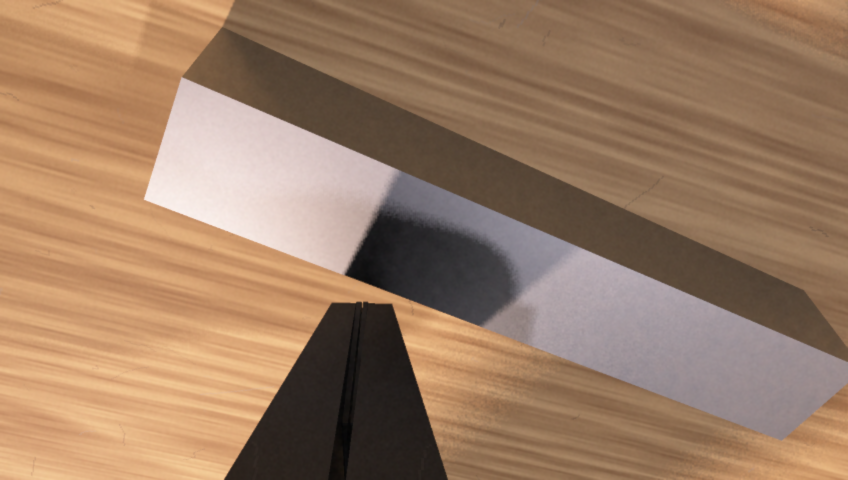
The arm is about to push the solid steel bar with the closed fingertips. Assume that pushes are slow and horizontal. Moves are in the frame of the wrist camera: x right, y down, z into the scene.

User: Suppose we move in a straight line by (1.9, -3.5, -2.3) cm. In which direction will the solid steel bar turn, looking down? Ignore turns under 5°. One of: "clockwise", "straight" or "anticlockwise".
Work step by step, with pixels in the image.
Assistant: The push goes from (362, 328) to (469, 130).
In the image, it goes mostly up.
The center of mass is at (526, 252). Projected to the push's height, it's at (528, 261).
The push's line passes left of the center of mass.
Pushing up, left of the center of mass, turns it clockwise.
Answer: clockwise

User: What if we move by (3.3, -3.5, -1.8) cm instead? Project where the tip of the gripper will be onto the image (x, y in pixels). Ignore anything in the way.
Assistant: (549, 130)

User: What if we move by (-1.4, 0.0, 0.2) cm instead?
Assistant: (294, 327)
